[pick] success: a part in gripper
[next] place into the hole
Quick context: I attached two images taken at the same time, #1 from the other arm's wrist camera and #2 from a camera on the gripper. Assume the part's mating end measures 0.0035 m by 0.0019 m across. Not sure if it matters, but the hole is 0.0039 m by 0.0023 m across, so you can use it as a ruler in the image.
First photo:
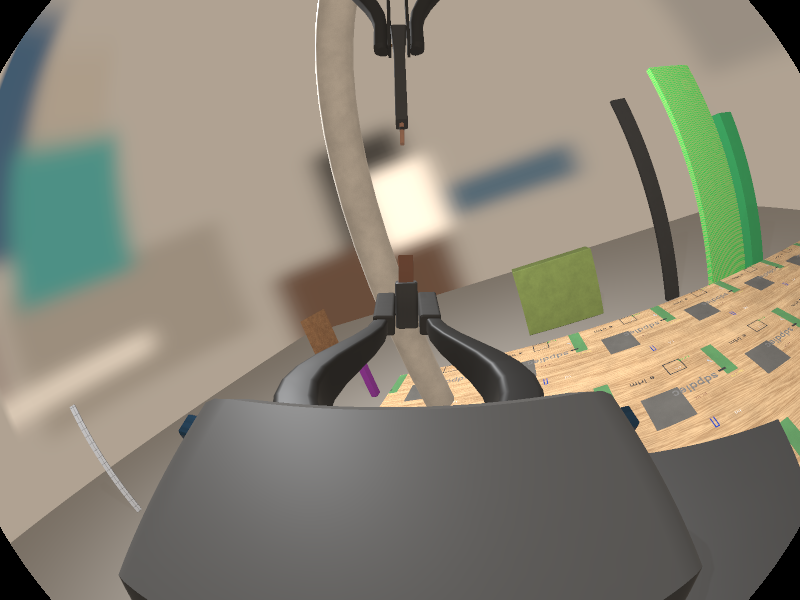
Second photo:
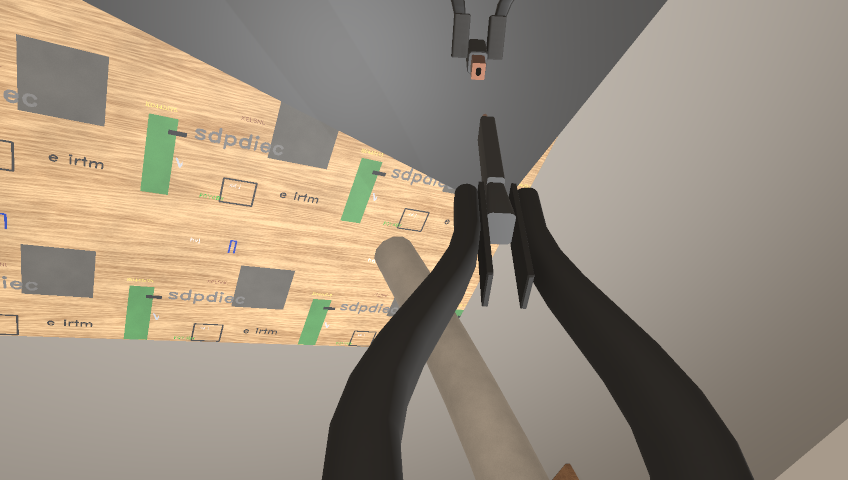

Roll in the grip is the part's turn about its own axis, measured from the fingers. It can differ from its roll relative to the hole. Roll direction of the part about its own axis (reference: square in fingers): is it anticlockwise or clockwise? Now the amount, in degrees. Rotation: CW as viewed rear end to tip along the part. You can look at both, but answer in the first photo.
Unclear from this view: probably between 13° clockwise and 18° anticlockwise. I'd look again from closer, or from another side.
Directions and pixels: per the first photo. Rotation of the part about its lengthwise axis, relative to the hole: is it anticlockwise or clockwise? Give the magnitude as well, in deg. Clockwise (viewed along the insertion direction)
Can't tell exactly from this view: probably between 9° clockwise and 21° anticlockwise. A closer look or another angle would help.
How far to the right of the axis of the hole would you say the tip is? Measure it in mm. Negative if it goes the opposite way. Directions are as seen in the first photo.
0.0
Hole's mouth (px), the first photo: [405, 255]
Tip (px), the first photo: [402, 144]
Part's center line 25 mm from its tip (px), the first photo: [400, 95]
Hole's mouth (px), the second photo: [478, 71]
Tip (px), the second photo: [484, 117]
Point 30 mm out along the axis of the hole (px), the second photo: [482, 99]
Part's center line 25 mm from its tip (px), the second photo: [488, 150]
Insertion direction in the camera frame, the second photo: [0.04, -0.62, 0.78]
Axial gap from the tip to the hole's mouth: 47.2 mm
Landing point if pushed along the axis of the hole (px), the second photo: [478, 71]
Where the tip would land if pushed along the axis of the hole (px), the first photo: [405, 255]
